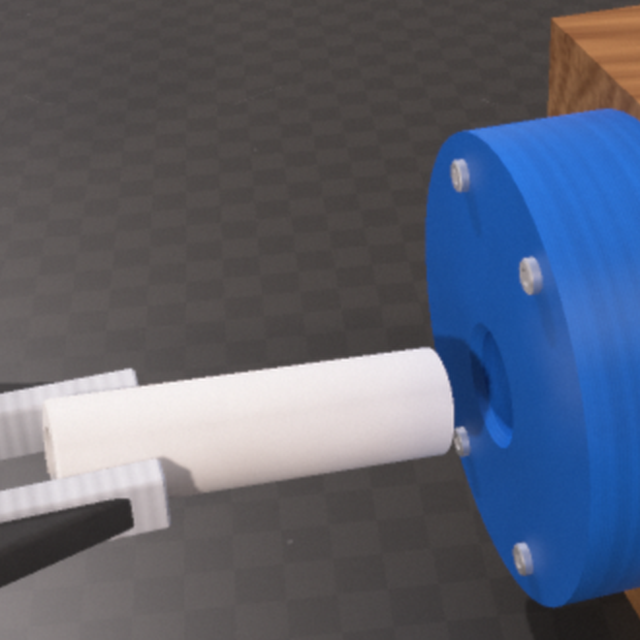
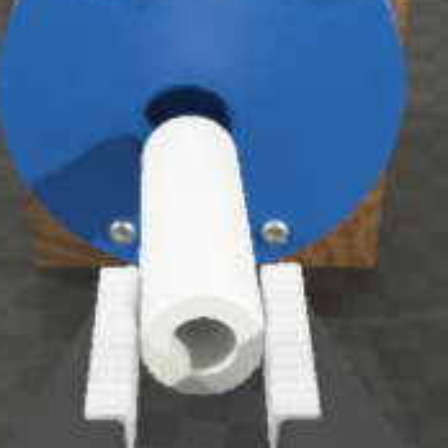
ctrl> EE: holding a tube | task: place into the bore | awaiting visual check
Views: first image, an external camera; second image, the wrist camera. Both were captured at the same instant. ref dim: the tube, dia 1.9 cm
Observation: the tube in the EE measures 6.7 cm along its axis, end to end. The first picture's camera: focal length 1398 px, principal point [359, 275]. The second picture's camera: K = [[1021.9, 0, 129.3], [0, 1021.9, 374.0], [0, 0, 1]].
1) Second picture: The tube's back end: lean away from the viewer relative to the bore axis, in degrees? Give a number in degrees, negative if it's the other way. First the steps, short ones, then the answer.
Tip at [189, 161]
50 mm back along its center line: [198, 288]
If it were straight, that would be at [178, 317]
The difference has a component of 28.4 px toward the viewer
At about 4.8 px/mm, that's 28.4 / 4.8 = 5.9 mm
Its back end leans asin(5.9 / 50) = 7° that way, so its tip points away from the viewer
So: -7
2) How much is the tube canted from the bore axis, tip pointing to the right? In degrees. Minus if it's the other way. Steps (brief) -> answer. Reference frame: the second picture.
Tip at [189, 161]
50 mm back along its center line: [198, 288]
If it were straight, that would be at [178, 317]
The difference has a component of 17.5 px to the right
At about 6.1 px/mm, that's 17.5 / 6.1 = 2.9 mm
Its back end leans asin(2.9 / 50) = 3° that way, so its tip points to the left
So: -3
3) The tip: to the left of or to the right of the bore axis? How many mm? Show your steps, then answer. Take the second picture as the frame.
Tip at [189, 161], bore at [185, 134]
Gap along the axis ≈ 11.2 mm
Pushed straight in, it lands at [191, 134]
Its miss has a component of 6.2 px to the right
Scale that way ≈ 4.76 px/mm
Offset = 6.2 / 4.76 = 1.3 mm
So: Right, 1.3 mm
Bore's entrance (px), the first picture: [491, 385]
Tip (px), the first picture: [433, 400]
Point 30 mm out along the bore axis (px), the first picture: [328, 417]
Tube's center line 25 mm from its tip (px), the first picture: [297, 421]
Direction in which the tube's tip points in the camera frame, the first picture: [0.94, -0.11, 0.31]
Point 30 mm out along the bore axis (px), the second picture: [178, 214]
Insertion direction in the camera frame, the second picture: [0.08, -0.67, 0.74]
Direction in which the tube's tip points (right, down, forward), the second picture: [0.02, -0.58, 0.81]
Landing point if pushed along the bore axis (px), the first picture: [493, 388]
